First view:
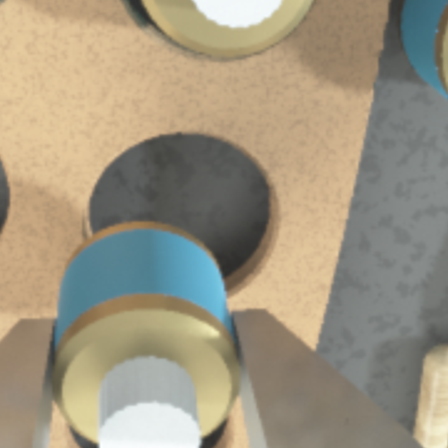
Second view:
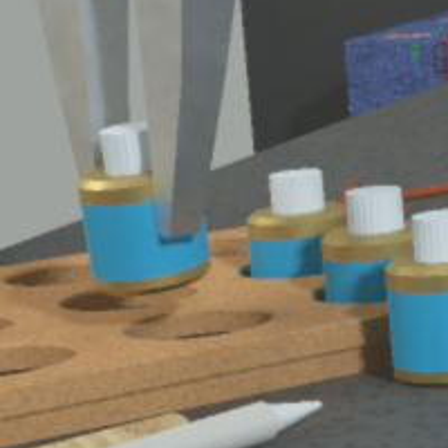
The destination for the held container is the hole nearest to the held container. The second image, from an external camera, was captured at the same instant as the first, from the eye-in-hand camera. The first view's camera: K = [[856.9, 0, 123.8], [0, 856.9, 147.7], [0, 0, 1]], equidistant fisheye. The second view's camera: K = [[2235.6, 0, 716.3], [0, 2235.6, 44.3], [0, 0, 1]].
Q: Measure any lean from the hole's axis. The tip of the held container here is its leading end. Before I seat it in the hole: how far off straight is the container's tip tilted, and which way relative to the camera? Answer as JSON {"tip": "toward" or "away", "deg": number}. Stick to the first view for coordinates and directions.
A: {"tip": "toward", "deg": 4.9}
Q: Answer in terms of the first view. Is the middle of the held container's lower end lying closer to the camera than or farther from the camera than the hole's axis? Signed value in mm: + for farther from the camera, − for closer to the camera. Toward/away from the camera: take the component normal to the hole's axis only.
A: 7.8
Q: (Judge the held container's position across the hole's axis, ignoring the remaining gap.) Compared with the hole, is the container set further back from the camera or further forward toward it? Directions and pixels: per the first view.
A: Further back
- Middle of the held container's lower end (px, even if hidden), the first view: (140, 287)
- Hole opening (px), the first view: (181, 224)
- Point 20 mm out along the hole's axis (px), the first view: (186, 266)
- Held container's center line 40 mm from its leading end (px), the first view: (148, 415)
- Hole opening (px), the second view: (199, 322)
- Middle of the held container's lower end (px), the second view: (154, 281)
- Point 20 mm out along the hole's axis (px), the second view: (193, 254)
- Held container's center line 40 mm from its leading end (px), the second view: (132, 148)
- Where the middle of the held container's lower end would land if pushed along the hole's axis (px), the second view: (158, 324)
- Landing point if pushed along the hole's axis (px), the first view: (140, 259)
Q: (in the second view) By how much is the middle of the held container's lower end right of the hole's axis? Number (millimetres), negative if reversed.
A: -11.6
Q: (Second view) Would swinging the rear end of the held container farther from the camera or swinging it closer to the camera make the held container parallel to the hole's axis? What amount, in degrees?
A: Farther, 3.4°
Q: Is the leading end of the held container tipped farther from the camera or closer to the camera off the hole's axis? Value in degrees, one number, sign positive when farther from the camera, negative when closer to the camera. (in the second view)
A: 3.4
